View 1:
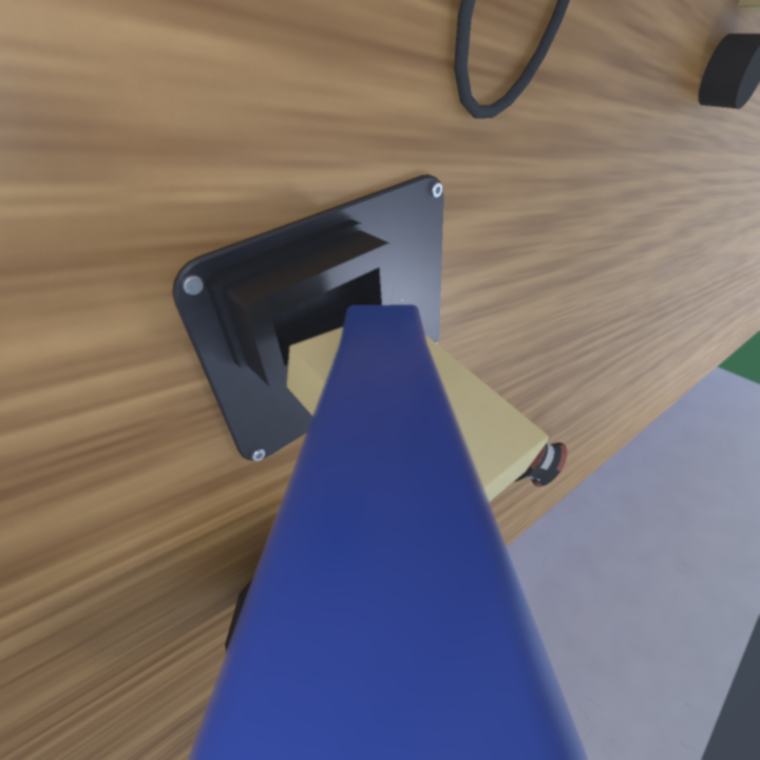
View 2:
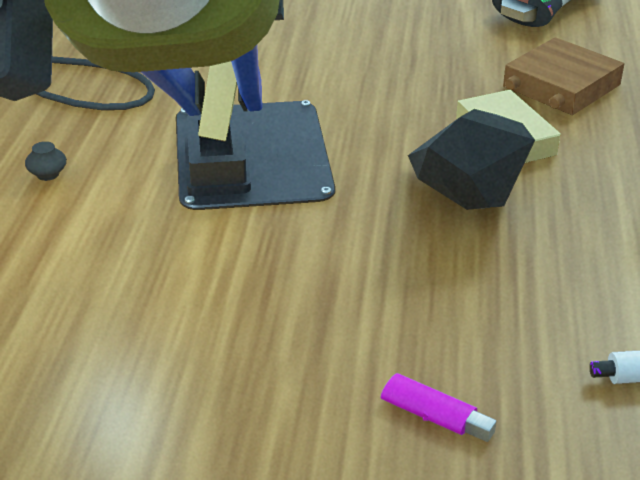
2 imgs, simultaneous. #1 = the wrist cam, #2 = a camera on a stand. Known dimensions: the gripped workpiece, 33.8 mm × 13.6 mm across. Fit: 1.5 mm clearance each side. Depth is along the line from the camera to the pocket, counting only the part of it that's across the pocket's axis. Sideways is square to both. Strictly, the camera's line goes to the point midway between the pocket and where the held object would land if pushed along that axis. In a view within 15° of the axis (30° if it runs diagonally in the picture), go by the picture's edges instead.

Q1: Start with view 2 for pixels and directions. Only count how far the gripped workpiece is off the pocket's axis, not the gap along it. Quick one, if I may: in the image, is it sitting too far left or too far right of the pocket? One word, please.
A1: right
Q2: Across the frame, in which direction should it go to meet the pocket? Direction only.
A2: left
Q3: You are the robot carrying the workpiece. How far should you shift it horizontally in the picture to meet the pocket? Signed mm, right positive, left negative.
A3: -0.7 mm
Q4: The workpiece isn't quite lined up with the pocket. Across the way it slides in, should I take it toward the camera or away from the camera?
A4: away
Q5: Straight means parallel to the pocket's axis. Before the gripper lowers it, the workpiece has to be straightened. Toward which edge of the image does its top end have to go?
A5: Left
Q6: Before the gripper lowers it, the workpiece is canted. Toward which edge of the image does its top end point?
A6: Right
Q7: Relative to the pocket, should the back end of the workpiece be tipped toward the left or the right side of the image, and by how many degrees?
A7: Toward the left side, 12 degrees
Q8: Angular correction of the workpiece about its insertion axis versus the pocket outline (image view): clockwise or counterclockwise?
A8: counterclockwise
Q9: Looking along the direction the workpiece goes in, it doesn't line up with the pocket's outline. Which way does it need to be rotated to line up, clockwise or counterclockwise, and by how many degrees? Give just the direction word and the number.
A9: counterclockwise 10
